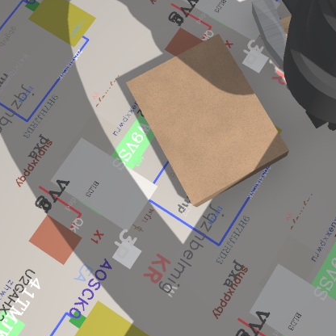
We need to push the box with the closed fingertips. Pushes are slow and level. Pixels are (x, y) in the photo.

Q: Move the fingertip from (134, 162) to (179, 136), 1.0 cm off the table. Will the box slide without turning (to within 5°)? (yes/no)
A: yes
